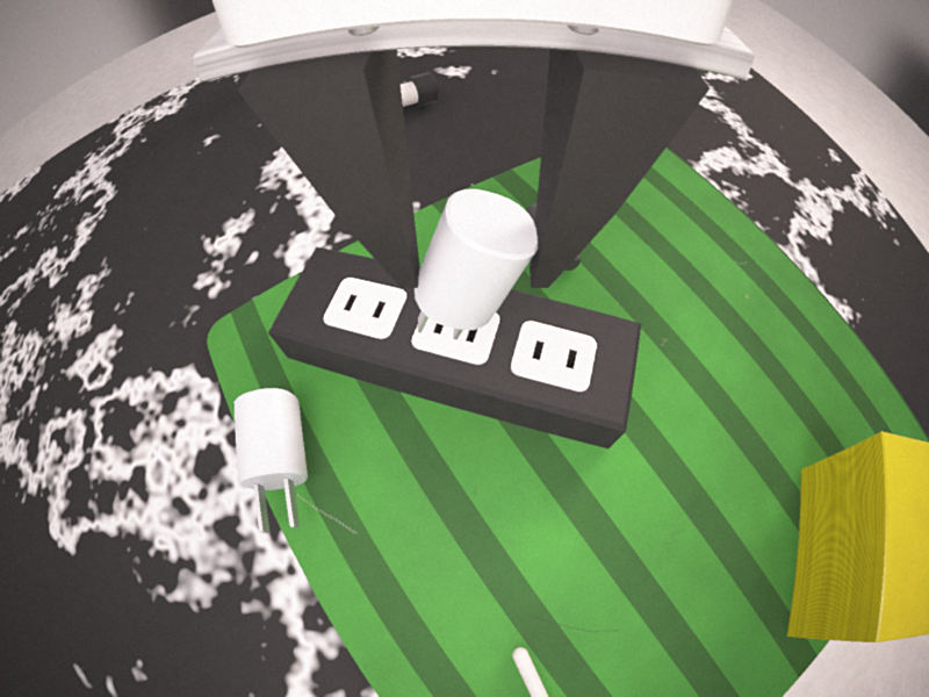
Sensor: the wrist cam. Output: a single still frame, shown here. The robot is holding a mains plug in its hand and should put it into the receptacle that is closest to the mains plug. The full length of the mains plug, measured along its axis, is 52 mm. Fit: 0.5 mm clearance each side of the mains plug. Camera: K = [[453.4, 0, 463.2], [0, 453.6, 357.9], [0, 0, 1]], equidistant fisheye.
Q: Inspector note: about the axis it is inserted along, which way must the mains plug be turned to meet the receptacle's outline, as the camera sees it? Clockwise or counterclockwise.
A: clockwise

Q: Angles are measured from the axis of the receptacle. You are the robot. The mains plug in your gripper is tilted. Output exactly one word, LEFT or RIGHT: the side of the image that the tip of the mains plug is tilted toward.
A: LEFT

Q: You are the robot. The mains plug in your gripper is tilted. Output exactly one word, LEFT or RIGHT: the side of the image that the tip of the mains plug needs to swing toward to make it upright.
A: RIGHT

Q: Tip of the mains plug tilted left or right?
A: Left

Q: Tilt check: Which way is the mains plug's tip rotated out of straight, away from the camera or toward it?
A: The tip is rotated 4° toward the camera.

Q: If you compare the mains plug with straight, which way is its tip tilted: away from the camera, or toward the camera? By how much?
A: Toward the camera, 4 degrees

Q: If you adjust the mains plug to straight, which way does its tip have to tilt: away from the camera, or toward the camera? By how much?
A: Away from the camera, 4 degrees

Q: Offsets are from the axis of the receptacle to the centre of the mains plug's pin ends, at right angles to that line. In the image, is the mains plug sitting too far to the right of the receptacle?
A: No

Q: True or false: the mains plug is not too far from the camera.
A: True
